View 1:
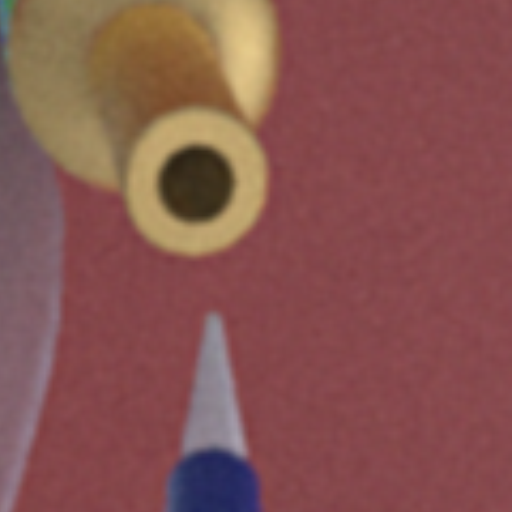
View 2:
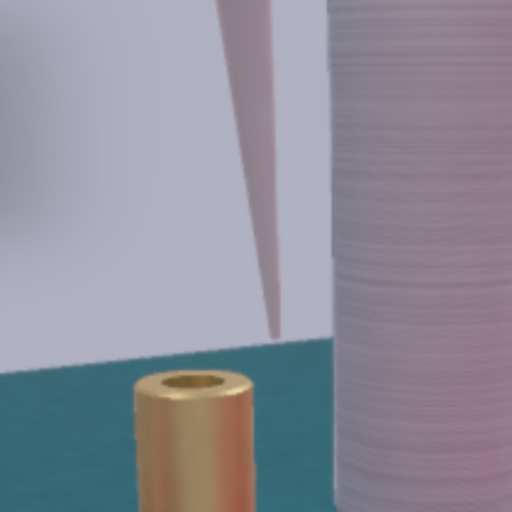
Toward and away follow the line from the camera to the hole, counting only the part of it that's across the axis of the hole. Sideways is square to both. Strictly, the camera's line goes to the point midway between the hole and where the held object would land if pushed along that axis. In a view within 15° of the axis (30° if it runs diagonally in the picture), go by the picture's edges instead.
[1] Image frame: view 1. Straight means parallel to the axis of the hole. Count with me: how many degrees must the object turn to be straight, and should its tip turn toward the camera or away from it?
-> 3 degrees, toward the camera.

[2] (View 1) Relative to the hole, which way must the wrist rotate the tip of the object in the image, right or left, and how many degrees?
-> Left, 7 degrees

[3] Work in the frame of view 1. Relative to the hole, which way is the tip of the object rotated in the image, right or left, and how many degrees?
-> Right, 7 degrees

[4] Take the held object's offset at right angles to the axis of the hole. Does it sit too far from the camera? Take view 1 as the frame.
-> Yes.

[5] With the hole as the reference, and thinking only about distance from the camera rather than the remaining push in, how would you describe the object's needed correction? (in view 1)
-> Closer to the camera

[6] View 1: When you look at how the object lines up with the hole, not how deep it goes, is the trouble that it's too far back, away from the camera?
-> Yes
